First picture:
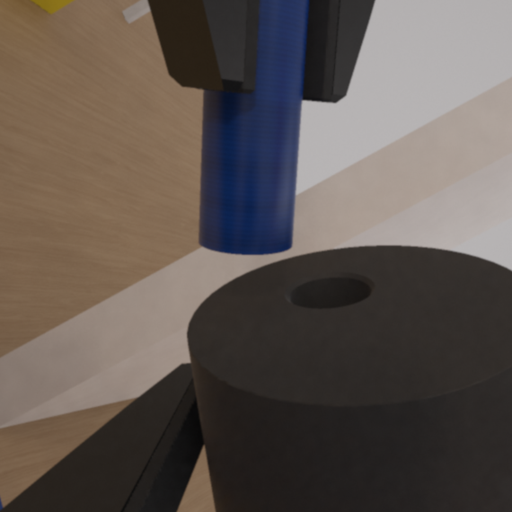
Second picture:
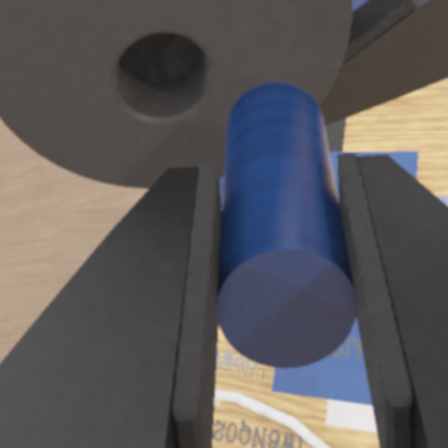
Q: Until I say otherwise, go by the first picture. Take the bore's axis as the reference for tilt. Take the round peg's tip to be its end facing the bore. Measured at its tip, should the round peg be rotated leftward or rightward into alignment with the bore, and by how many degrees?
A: Rightward, 9°
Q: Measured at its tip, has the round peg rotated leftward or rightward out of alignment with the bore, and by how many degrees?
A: Leftward, 9°
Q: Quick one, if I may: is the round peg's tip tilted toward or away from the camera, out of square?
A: Toward
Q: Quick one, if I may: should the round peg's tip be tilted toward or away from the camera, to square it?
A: Away
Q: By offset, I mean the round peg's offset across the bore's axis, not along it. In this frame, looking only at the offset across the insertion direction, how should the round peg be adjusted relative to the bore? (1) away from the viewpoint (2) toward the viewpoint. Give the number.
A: 1
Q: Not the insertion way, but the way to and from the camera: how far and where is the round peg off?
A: 8.1 mm too close to the camera
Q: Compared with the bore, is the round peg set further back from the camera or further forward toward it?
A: Further forward
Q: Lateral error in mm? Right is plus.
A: -11.9 mm
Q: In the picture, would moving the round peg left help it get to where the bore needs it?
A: No
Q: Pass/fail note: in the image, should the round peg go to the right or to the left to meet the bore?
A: To the right
